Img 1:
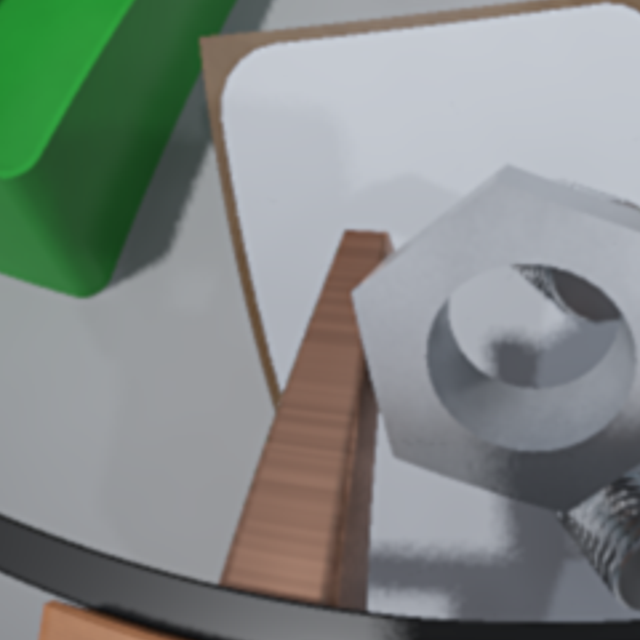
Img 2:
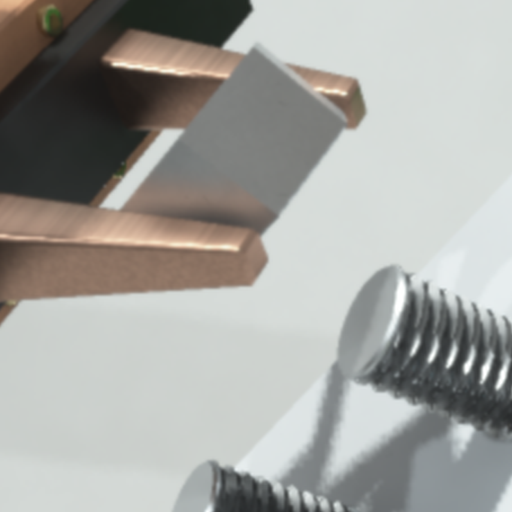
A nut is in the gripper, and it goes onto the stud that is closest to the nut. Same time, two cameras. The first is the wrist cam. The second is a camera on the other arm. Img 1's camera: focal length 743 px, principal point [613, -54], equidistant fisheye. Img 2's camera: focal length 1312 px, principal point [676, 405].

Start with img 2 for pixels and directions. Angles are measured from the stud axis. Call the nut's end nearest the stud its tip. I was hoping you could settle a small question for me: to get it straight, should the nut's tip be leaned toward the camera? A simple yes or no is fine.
No

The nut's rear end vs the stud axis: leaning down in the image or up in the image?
Up

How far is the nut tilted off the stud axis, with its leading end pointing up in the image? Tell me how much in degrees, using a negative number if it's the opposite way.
-14

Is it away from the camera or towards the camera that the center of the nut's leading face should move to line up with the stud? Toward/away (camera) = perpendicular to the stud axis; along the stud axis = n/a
Towards

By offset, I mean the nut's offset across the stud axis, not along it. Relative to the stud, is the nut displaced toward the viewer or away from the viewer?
Away from the viewer
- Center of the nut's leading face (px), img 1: [534, 312]
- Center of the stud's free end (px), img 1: [610, 263]
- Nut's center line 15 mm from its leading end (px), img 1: [531, 355]
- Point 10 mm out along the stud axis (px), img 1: [638, 278]
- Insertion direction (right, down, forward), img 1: [-0.38, 0.18, 0.91]
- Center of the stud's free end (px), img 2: [367, 320]
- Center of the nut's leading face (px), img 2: [281, 197]
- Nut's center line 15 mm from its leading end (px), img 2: [199, 134]
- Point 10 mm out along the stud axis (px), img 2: [309, 295]
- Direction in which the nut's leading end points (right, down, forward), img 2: [0.71, 0.58, 0.39]
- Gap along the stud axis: 0.0165 m
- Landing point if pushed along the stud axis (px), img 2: [374, 241]
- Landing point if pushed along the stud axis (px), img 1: [500, 279]
